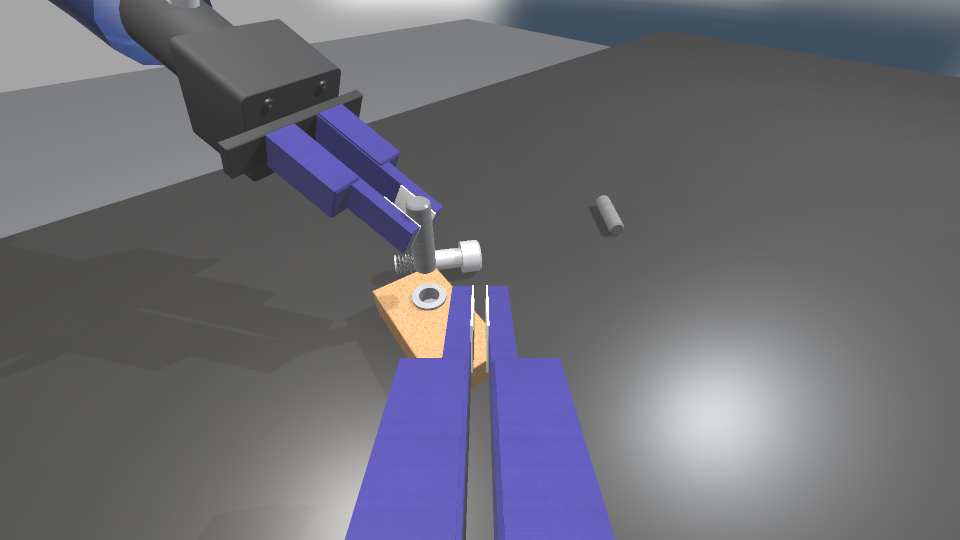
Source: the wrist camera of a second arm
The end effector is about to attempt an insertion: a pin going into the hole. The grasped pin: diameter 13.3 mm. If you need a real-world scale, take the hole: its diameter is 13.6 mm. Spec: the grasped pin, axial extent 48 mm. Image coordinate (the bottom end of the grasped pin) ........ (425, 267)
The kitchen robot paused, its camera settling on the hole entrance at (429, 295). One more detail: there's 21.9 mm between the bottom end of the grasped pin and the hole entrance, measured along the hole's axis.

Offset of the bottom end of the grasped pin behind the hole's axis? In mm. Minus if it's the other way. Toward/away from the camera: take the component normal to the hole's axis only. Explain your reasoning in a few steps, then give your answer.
Tip at (425, 267), hole at (429, 295)
Gap along the axis ≈ 21.9 mm
Pushed straight in, it lands at (428, 291)
Its miss has a component of 3.7 px away from the viewer
Scale that way ≈ 1.1 px/mm
Offset = 3.7 / 1.1 = 3.4 mm
Final answer: 3.4
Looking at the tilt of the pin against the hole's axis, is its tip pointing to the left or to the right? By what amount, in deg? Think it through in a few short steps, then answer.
Tip at (425, 267)
30 mm back along its center line: (421, 229)
If it were straight, that would be at (421, 229)
The difference has a component of 0.1 px to the left
At about 1.79 px/mm, that's 0.1 / 1.79 = 0.1 mm
Its upper end leans asin(0.1 / 30) = 0° that way
Final answer: 0 degrees
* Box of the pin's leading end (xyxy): [417, 261, 434, 273]
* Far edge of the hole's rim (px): (428, 287)
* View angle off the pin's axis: 47 degrees
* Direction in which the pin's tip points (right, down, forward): [-0.02, 0.72, 0.69]
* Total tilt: 0 degrees
